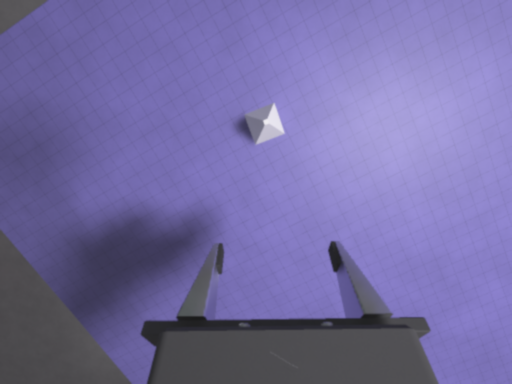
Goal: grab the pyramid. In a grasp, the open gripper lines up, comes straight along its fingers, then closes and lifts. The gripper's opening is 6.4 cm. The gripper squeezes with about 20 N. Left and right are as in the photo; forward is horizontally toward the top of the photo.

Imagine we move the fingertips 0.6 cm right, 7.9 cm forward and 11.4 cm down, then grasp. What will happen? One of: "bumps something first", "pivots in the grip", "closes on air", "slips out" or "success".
success
